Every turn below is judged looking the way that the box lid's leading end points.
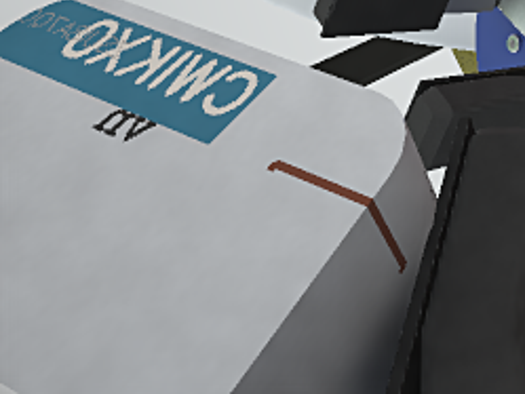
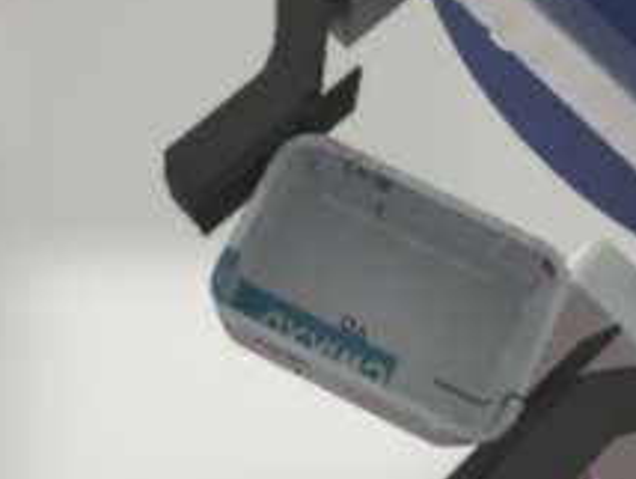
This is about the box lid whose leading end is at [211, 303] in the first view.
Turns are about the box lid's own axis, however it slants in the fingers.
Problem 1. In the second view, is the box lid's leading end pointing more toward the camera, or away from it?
toward
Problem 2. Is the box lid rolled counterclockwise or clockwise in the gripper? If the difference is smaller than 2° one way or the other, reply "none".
clockwise
